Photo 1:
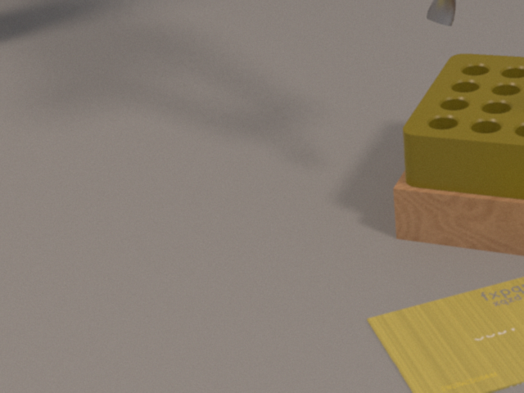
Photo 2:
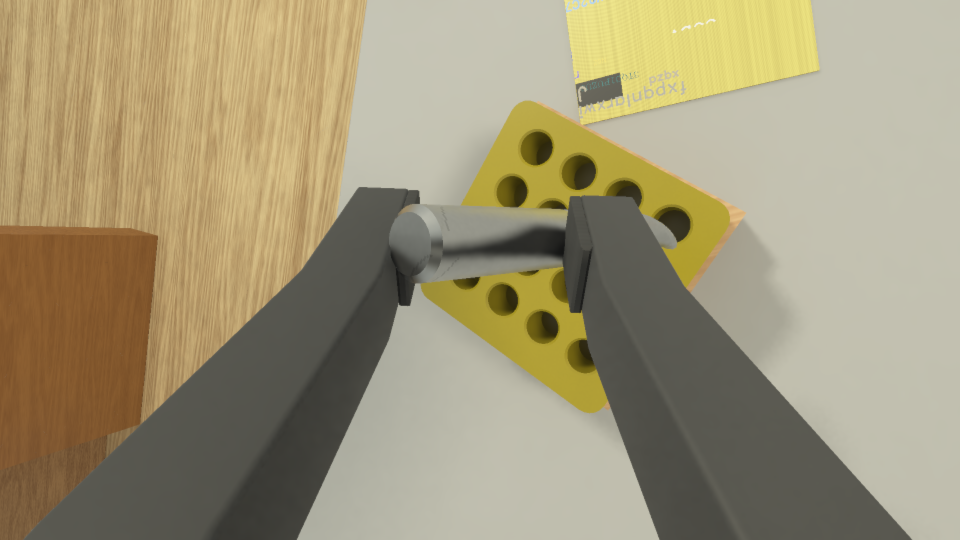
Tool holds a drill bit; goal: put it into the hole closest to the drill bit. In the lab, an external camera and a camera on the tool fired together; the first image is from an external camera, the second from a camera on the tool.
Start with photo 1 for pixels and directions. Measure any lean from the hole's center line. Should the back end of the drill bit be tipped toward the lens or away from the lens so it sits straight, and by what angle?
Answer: Toward the lens, 6.4°
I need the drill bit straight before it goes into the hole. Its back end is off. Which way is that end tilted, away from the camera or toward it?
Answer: Away from the camera.
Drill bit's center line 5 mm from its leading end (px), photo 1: [442, 9]
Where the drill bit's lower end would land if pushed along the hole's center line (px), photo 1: [442, 118]
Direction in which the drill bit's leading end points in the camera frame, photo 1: [-0.21, 0.88, 0.43]
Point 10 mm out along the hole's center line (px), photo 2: [668, 224]
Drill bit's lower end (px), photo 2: [659, 234]
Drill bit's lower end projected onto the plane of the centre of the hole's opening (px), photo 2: [668, 235]
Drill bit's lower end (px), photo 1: [438, 21]
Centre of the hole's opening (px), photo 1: [443, 122]
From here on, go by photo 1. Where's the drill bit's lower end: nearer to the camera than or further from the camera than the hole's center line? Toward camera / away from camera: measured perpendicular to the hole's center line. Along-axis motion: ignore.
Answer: Further
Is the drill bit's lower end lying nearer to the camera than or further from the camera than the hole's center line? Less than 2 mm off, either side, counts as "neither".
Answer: Further
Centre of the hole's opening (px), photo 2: [670, 225]
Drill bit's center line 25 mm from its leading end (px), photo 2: [609, 236]
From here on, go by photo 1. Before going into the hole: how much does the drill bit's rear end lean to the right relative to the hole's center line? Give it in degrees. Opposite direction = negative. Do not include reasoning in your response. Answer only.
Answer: 17.8
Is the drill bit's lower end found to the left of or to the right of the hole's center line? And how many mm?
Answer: 0.3 mm left
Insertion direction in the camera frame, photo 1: [0.11, 0.86, 0.50]
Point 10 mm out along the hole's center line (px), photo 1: [442, 99]
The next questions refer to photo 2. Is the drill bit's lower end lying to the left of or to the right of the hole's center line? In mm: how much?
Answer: 0.5 mm left
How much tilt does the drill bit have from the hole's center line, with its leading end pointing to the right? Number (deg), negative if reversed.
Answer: 18.8
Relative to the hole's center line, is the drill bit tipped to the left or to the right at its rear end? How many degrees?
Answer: 18.8° left
